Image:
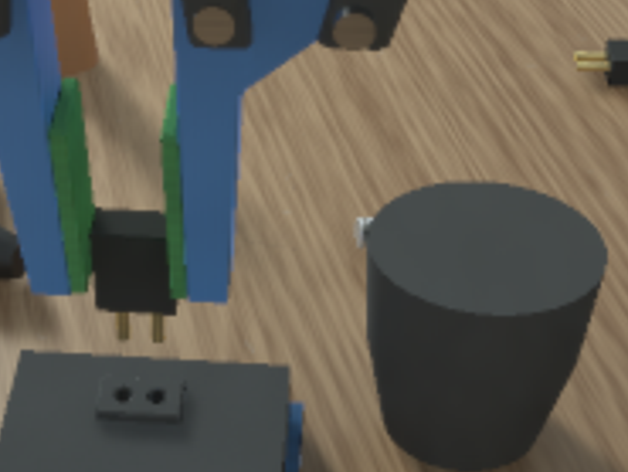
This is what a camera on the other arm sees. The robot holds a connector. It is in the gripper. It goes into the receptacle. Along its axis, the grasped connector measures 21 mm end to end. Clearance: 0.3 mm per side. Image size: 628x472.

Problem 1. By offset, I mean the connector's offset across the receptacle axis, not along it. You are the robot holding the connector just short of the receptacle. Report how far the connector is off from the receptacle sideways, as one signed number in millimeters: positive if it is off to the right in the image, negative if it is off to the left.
+1.0 mm
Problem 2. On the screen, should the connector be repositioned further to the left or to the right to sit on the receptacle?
It should be repositioned further to the left.
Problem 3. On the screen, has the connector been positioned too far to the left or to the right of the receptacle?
It has been positioned too far to the right.
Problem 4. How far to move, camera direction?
3.0 mm toward the camera.
